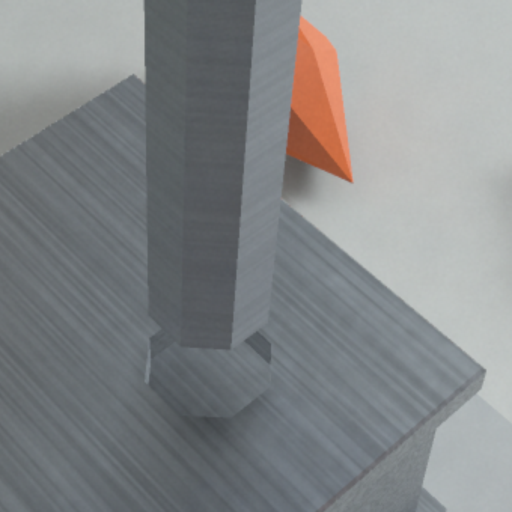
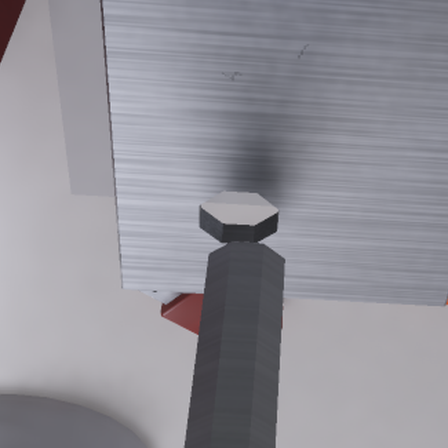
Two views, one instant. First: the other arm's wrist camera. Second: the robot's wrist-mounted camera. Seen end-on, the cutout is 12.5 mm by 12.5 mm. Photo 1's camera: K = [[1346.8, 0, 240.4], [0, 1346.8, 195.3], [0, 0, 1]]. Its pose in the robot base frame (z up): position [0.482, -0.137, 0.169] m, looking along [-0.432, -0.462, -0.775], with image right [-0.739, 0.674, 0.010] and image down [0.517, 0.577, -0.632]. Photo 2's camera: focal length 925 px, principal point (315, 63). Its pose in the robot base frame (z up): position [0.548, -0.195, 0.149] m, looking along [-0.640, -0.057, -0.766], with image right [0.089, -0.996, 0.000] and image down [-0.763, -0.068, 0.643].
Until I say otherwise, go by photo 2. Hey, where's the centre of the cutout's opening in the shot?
(238, 218)

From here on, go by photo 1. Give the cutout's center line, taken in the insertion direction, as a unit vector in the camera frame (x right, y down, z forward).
[-0.01, 0.63, 0.77]

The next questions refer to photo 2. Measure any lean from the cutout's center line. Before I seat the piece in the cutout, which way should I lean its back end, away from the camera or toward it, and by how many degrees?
Toward the camera, by 2 degrees.

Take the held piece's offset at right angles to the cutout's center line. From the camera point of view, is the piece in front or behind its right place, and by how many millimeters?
Behind, 1.7 mm

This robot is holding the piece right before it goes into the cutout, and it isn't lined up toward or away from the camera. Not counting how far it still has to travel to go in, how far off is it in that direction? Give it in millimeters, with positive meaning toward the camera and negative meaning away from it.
-1.7 mm

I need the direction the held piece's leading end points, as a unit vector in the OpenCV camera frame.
[0.02, -0.67, 0.75]

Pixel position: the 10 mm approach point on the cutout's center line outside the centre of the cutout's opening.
(234, 270)

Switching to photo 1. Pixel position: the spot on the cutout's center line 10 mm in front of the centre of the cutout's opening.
(207, 306)

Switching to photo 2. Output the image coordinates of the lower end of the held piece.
(246, 264)

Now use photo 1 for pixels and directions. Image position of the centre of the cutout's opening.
(208, 362)

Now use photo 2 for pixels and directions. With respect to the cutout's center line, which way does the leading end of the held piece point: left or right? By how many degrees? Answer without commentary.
right, 1°

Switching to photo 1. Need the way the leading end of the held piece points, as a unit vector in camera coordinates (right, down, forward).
[-0.04, 0.64, 0.77]

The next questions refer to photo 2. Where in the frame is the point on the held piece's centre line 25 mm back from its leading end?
(232, 419)

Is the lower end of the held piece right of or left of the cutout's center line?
right

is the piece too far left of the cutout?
no

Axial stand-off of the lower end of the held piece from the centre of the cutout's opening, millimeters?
7.4 mm

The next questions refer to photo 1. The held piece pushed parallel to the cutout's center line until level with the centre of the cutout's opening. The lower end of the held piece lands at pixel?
(210, 342)

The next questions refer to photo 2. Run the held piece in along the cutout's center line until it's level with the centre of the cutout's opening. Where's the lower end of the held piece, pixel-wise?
(249, 226)

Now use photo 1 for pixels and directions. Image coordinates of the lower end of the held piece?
(209, 300)
